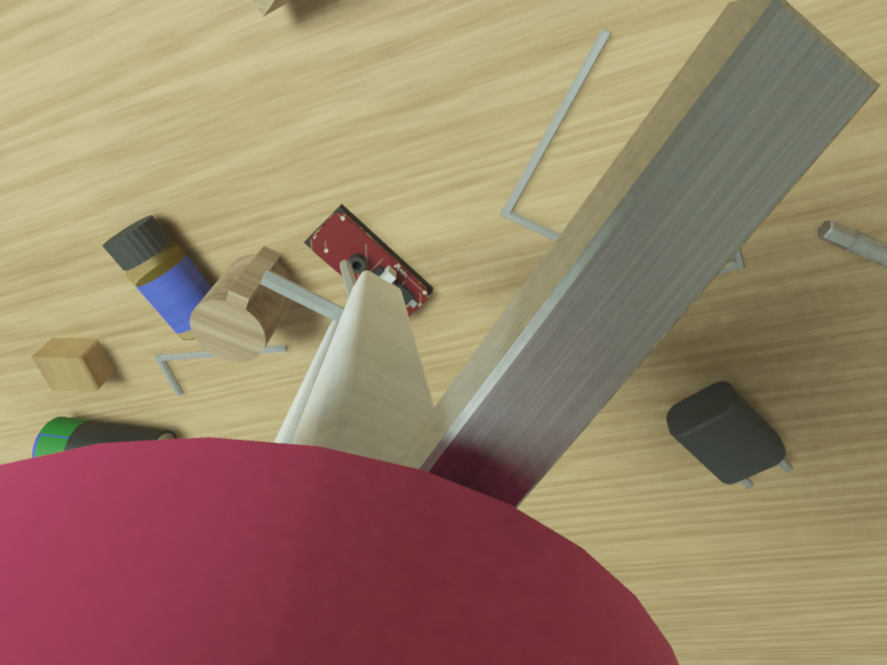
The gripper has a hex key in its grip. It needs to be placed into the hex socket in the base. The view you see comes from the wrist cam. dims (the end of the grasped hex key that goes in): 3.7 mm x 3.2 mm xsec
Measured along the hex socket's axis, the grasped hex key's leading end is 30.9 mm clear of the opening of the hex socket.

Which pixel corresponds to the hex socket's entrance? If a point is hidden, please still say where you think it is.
(356, 265)
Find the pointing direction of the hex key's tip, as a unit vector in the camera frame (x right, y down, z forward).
[-0.22, -0.31, 0.93]
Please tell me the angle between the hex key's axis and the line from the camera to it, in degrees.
12
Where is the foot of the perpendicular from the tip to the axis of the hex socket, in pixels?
(350, 295)
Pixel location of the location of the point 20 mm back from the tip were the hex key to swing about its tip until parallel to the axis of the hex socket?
(338, 286)
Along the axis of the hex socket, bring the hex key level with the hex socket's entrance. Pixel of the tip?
(352, 237)
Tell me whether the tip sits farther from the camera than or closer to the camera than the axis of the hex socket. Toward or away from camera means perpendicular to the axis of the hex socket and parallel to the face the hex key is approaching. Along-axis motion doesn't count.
closer
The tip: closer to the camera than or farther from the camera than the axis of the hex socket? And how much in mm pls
10.4 mm closer
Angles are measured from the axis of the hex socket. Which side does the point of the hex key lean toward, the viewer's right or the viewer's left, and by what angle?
The viewer's left, 7°
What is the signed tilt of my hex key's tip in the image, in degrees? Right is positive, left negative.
-7°
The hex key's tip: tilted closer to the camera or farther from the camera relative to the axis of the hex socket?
farther
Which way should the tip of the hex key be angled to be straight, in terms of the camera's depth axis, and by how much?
Toward the camera, 10°
